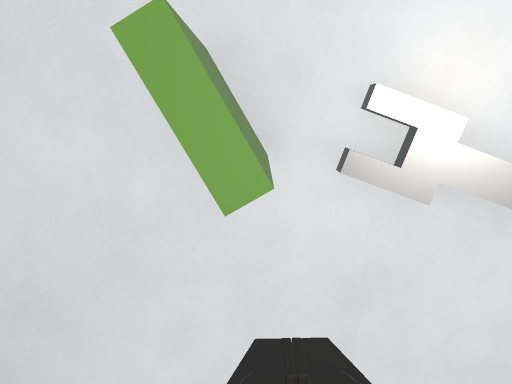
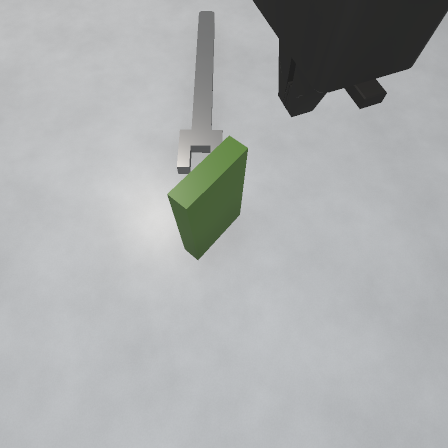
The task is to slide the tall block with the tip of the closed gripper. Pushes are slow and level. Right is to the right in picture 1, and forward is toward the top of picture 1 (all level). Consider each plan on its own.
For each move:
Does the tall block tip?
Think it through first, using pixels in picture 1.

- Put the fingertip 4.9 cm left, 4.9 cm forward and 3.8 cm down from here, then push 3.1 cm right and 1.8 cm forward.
Center of mass: (213, 110)
Path: (131, 157) to (229, 98)
The push is 5.8 cm up, and the edge of the base is 0.7 cm past the center of mass.
Tipping takes table friction over about 0.1, and most tables have more.
Answer: Yes.

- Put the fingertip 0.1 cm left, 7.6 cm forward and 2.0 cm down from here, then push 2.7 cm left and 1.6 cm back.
Center of mass: (213, 110)
Path: (288, 61) to (189, 120)
The push is 7.5 cm up, and the edge of the base is 0.7 cm past the center of mass.
Tipping takes table friction over about 0.1, and most tables have more.
Answer: Yes.
